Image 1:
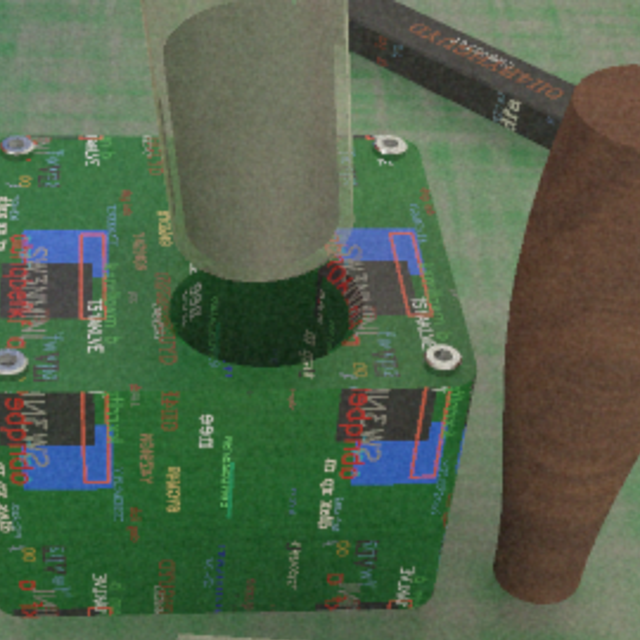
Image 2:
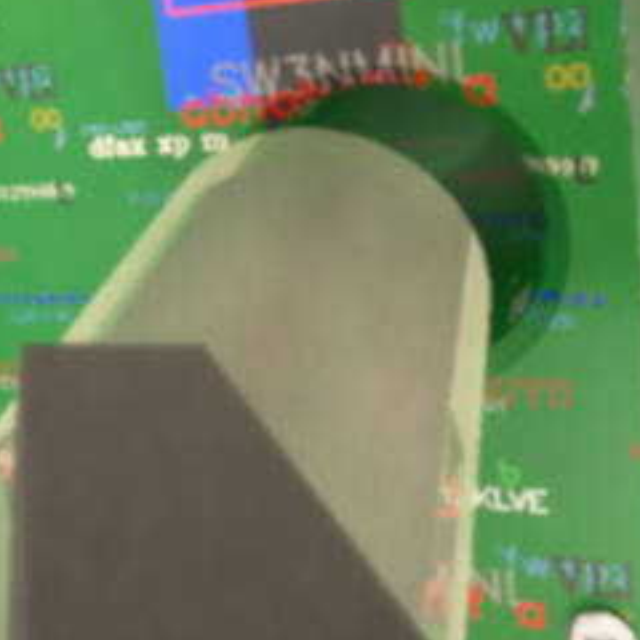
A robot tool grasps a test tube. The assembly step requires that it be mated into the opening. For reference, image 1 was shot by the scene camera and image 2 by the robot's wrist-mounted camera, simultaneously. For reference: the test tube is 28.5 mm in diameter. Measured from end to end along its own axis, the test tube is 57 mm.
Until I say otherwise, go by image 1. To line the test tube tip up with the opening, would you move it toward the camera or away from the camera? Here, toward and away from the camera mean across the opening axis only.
Toward
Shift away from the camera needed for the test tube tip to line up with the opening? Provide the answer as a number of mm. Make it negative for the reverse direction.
-3.3
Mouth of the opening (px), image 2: (383,237)
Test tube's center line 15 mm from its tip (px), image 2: (279,373)
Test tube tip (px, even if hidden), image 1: (263,227)
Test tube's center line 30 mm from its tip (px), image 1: (248,58)
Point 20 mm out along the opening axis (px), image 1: (267,194)
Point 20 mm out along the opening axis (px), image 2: (331,315)
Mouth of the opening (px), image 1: (260,301)
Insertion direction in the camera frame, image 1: [-0.04, 0.69, 0.72]
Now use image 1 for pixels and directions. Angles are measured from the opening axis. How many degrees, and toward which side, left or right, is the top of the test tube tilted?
7 degrees, left
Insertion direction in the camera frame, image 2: [0.40, -0.22, 0.89]
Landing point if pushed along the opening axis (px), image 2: (349,237)
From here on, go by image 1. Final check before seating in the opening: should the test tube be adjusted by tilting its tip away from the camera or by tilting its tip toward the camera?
It should be adjusted by tilting its tip 4° toward the camera.
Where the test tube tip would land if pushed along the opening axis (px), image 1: (258,288)
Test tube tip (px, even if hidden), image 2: (317,279)
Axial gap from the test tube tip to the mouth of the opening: 11.8 mm
